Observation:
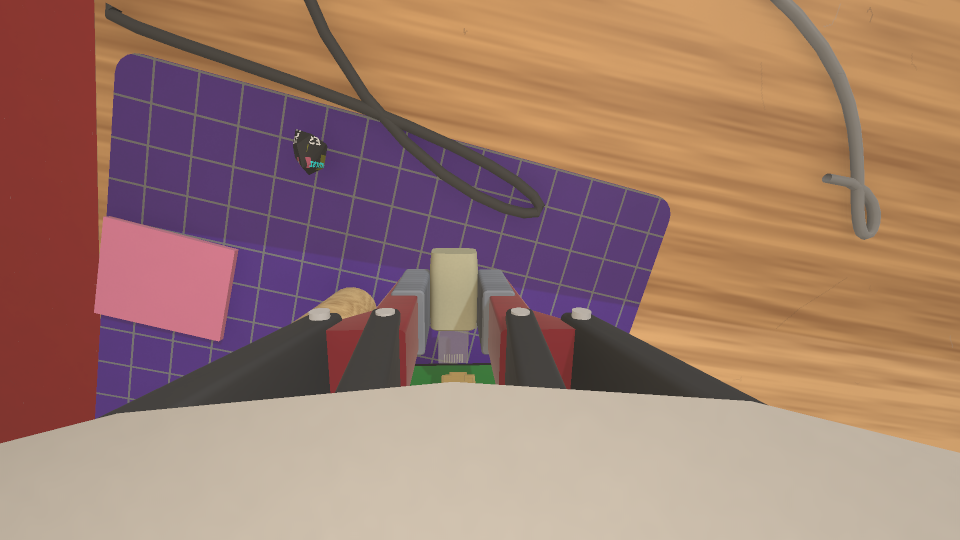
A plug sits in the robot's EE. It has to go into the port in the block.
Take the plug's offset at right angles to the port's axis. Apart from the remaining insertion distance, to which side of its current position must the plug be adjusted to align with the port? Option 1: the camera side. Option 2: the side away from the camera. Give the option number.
2

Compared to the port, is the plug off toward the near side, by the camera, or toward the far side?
Toward the near side, 2 mm.

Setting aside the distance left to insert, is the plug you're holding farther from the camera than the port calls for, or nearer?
Nearer

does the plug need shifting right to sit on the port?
yes
